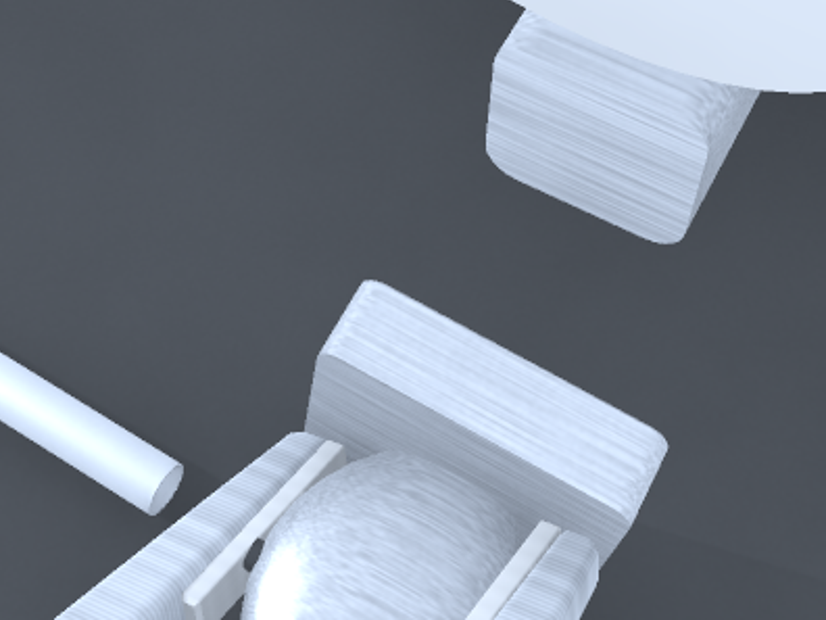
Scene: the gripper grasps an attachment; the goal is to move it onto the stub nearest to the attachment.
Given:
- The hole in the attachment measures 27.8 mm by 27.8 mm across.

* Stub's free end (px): (590, 149)
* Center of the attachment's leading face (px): (490, 414)
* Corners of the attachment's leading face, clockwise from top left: (364, 271), (675, 438), (602, 540), (338, 394)
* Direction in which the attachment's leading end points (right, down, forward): [0.48, -0.74, 0.47]
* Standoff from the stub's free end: 31 mm
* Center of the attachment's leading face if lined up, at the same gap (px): (467, 361)
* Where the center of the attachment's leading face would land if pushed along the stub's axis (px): (608, 205)
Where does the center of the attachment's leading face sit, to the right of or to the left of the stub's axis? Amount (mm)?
5 mm right
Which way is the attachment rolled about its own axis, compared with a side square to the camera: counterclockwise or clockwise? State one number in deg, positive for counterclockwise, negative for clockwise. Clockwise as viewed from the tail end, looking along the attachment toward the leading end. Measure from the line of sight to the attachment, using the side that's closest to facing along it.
2
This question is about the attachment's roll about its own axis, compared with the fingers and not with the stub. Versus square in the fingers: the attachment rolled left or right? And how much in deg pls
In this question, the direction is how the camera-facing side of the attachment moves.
24 degrees right
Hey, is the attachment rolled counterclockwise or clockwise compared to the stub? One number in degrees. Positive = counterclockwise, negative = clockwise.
-7
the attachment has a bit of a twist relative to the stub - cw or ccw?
cw
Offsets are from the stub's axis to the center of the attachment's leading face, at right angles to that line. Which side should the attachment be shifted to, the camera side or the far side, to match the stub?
The camera side, 9 mm.
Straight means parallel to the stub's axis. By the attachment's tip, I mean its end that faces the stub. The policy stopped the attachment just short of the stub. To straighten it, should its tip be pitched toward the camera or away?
Its tip should be pitched away from the camera.
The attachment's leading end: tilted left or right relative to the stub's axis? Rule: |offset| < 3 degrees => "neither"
neither
